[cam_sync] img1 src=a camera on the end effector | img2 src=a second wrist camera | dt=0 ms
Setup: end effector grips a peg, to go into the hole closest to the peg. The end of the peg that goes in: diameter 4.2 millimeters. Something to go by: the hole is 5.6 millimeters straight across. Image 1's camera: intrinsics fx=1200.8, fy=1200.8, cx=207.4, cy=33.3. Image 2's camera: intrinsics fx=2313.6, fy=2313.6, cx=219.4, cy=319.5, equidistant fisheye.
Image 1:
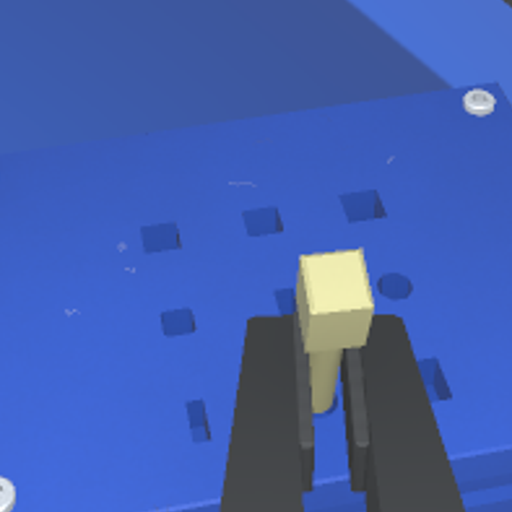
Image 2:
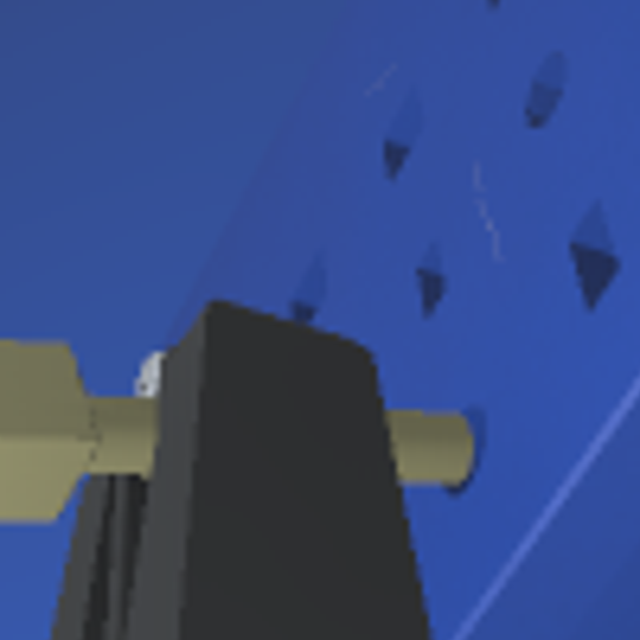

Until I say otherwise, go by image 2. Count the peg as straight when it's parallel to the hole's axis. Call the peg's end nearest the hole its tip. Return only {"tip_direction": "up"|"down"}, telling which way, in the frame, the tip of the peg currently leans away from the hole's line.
{"tip_direction": "up"}
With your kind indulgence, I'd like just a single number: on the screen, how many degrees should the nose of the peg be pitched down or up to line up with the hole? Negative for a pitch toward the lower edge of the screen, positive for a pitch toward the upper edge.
-11.8°
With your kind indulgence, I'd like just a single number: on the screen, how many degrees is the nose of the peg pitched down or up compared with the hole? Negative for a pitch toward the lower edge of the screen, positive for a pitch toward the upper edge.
+11.8°
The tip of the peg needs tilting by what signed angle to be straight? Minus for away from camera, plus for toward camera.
+12.0°
